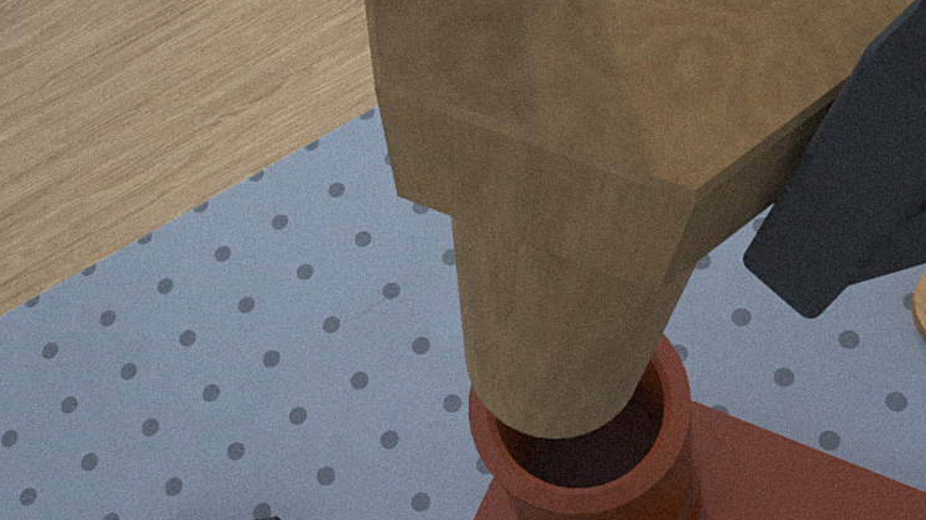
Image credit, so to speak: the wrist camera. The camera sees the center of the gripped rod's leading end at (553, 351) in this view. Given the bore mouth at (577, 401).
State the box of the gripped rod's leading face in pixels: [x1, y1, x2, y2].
[465, 268, 642, 438]

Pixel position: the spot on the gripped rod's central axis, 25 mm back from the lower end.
(563, 297)

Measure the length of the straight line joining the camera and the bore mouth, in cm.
18.5 cm

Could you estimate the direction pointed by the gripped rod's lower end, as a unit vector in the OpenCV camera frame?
[0.00, 0.34, 0.94]

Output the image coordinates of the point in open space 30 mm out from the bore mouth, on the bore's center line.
(557, 345)

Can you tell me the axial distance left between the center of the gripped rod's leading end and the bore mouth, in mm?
23

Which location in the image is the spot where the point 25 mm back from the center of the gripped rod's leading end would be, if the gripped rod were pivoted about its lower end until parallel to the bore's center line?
(531, 290)

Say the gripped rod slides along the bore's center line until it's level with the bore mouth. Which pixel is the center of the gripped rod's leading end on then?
(570, 394)

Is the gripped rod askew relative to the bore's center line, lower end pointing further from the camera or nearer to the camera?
Further

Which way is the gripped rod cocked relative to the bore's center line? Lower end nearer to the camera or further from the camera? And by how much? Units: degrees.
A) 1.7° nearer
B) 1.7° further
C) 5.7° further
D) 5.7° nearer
C

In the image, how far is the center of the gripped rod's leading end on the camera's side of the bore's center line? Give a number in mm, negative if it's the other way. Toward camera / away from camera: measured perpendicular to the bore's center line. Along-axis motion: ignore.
-2

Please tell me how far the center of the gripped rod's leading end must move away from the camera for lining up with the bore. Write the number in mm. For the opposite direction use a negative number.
-2

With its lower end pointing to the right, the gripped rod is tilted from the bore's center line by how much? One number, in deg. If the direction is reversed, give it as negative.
-8.7

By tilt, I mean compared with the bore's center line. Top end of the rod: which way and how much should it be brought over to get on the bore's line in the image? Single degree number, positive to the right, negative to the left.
-8.7°
